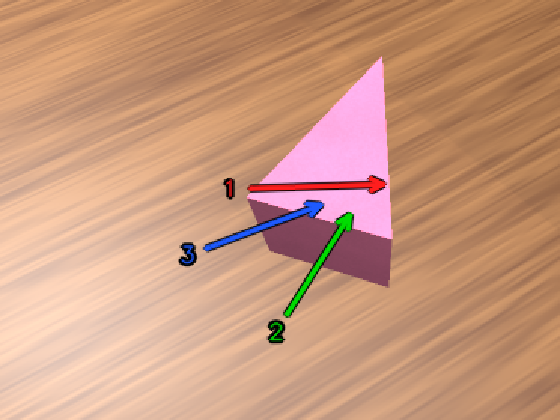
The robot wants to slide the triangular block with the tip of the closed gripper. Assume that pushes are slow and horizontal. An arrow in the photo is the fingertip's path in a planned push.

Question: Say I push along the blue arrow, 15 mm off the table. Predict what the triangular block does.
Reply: It slides along with almost no turn.
